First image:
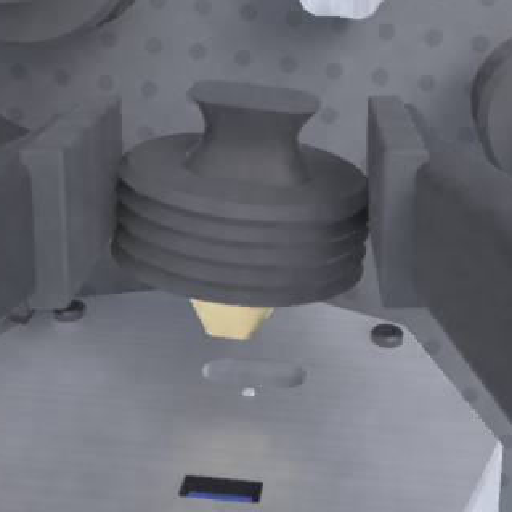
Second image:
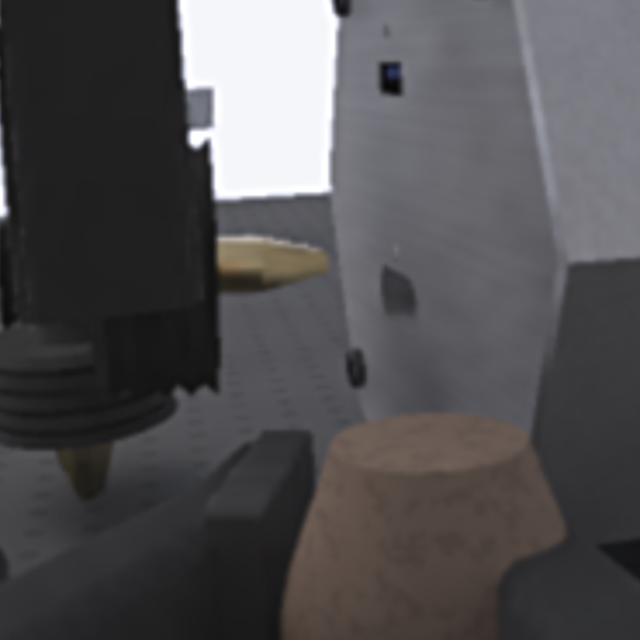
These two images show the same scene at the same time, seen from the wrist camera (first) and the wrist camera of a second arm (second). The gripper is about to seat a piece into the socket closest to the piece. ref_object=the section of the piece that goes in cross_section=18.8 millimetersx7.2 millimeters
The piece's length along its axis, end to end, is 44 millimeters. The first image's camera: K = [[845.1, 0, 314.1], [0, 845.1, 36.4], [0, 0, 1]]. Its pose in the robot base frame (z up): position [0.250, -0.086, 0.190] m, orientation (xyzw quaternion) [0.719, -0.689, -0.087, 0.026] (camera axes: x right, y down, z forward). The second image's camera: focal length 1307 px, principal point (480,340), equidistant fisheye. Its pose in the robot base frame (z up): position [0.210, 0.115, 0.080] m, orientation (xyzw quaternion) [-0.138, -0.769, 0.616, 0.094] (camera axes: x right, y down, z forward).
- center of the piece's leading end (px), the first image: (229,333)
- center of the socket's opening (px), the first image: (254,372)
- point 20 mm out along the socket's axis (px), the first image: (257,272)
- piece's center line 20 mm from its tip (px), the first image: (240,229)
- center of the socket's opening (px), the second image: (398,299)
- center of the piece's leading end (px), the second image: (324,261)
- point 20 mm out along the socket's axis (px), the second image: (262,311)
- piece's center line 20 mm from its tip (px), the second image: (180,266)
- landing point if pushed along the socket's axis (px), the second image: (403,255)
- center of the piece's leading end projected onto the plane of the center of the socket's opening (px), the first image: (227,392)

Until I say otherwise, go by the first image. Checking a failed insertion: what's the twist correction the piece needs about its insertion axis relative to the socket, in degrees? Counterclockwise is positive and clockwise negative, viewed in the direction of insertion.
-5°

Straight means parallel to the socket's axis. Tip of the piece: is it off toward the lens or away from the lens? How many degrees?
Away from the lens, 3°

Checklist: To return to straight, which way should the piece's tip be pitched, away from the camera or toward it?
The tip should be pitched 3° toward the camera.

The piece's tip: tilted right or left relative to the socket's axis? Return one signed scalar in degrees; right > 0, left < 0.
-5

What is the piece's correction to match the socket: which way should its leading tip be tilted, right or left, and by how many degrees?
Right, 5 degrees

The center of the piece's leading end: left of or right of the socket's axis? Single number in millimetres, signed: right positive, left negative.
-5

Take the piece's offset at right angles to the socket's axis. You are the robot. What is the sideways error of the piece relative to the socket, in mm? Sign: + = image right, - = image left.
-5 mm

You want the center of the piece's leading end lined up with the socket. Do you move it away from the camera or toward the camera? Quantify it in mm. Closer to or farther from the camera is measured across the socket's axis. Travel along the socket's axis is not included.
6 mm away

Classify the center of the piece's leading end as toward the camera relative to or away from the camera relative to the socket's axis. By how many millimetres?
6 mm toward

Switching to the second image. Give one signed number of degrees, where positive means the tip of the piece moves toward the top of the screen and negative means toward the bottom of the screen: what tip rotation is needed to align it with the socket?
3

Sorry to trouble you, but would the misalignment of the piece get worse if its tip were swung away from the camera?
No

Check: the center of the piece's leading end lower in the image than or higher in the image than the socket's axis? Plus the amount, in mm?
6 mm higher

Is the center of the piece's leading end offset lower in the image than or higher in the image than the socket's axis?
higher
